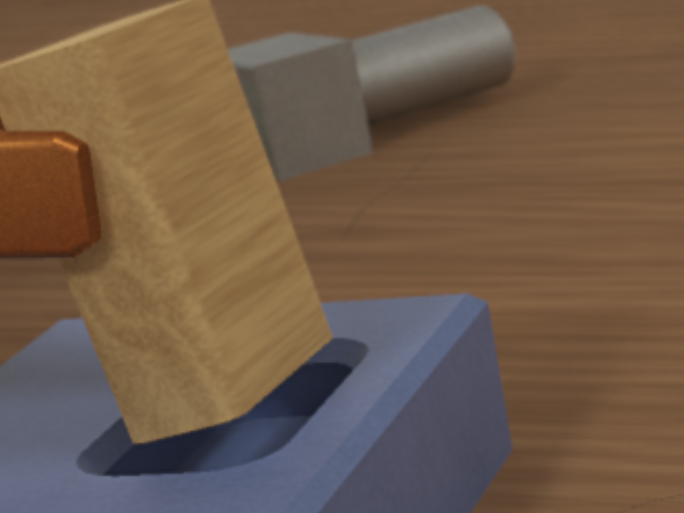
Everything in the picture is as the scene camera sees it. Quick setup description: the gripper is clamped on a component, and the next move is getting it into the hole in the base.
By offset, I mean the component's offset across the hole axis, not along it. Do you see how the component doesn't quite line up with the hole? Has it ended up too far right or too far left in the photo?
It's ended up too far right.
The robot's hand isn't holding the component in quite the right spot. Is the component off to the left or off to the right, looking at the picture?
It's off to the right.
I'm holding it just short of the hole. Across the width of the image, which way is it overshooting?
To the right.
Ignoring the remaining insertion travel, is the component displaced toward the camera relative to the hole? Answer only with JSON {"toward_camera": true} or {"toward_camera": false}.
{"toward_camera": true}
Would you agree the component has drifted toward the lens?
Yes
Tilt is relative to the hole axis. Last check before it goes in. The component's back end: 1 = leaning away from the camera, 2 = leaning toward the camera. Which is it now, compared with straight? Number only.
1
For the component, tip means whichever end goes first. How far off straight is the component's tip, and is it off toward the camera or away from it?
7°, toward the camera
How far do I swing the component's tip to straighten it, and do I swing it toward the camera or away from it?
7°, away from the camera
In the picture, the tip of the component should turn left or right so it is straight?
left
